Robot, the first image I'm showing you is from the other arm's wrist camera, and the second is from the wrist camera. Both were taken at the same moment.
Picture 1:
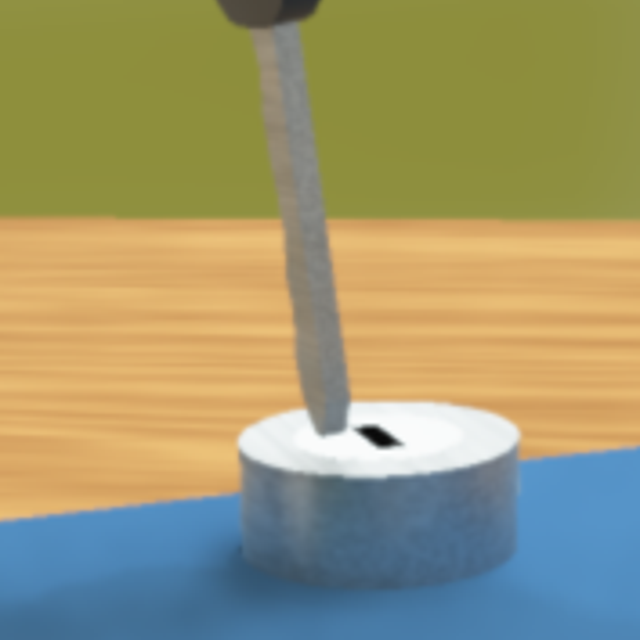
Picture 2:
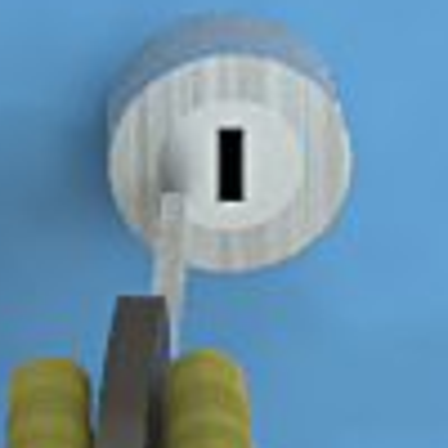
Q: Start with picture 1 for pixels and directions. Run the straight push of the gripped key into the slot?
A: Not yet. Tilt the gripped key's tail end 7 degrees right and 3 degrees to the near side, pivoting on its tip. Move the gripped key 3.5 mm right and 4.4 mm to the far side. Then slide it straight in.
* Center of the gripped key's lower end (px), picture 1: (330, 433)
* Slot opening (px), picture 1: (377, 437)
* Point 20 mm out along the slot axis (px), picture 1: (376, 172)
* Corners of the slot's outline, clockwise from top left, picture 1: (347, 427), (377, 424), (408, 447), (378, 450)
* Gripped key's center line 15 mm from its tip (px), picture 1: (301, 233)
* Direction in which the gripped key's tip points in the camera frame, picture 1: [0.18, 0.92, 0.33]
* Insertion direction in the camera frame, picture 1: [0.06, 0.91, 0.40]
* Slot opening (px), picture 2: (230, 165)
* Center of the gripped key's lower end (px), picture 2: (177, 207)
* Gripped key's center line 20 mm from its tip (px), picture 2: (160, 330)
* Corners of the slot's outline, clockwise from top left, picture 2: (216, 128), (244, 127), (244, 201), (217, 202)
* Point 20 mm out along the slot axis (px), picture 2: (249, 301)
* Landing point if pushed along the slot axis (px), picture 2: (176, 197)
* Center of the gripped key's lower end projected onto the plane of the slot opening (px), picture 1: (330, 453)
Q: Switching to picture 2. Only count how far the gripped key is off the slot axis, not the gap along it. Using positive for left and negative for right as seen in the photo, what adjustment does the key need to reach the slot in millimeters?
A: -5.0 mm
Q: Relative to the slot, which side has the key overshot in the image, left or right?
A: Left
